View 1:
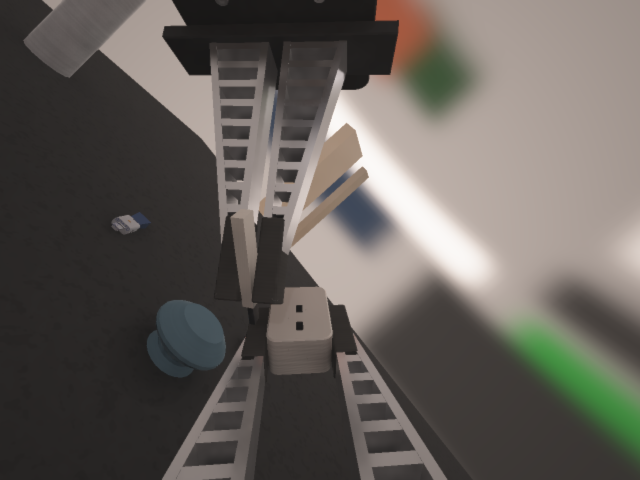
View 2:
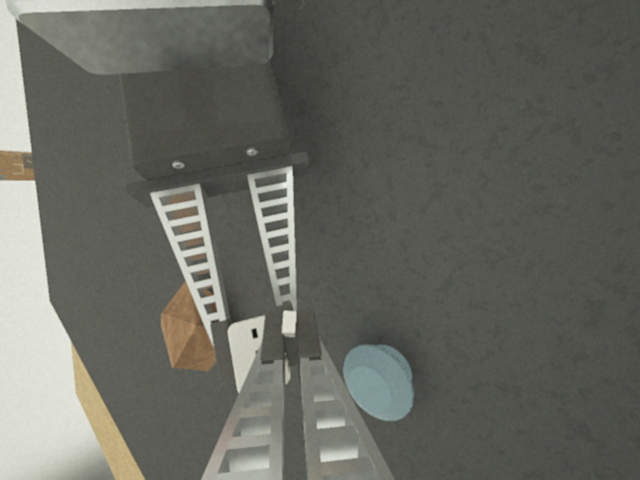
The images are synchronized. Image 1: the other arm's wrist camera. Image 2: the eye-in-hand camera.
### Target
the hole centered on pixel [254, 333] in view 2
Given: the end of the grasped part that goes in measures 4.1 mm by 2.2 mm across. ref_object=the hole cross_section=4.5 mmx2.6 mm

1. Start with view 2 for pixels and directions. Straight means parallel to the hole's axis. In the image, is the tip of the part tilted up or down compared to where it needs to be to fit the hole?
down

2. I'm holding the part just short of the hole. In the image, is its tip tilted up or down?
Down

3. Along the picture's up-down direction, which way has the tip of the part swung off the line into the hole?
Downward

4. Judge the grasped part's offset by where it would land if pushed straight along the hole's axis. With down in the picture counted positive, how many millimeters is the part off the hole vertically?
-1.5 mm

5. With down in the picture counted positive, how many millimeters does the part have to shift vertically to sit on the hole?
1.5 mm

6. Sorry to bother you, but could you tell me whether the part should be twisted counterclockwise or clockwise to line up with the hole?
Counterclockwise

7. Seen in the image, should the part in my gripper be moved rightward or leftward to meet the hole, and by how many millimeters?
Leftward, 16.2 mm

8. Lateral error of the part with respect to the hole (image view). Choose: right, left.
Right
